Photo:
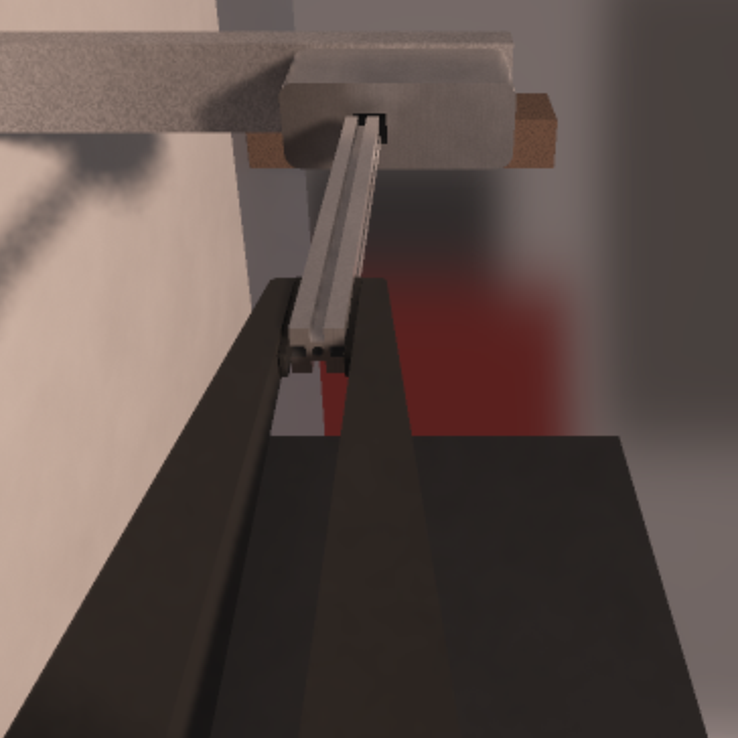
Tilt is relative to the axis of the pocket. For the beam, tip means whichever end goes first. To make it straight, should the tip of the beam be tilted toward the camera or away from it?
The tip should be tilted 3° toward the camera.

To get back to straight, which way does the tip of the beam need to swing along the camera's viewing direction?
Toward the camera

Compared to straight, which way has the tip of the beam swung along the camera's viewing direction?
Away from the camera

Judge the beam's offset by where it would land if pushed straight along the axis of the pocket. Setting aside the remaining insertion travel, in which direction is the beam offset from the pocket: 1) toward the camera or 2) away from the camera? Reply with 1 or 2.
1

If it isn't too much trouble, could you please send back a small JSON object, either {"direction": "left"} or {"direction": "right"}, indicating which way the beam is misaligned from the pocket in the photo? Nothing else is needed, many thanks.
{"direction": "left"}
